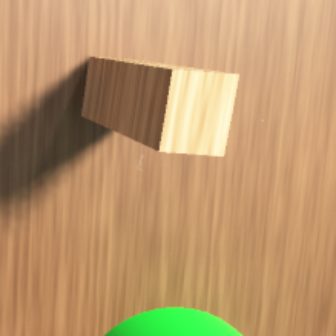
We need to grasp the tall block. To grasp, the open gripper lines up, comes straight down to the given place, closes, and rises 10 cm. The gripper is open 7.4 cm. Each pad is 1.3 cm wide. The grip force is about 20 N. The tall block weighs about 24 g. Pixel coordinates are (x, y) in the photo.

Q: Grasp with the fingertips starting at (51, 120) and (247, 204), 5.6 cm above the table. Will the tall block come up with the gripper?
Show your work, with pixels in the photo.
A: Way in: clear.
The fingers overlap it by 3.2 cm from their tips.
They only catch its edge, so the first finger pushes it aside.
Answer: No.
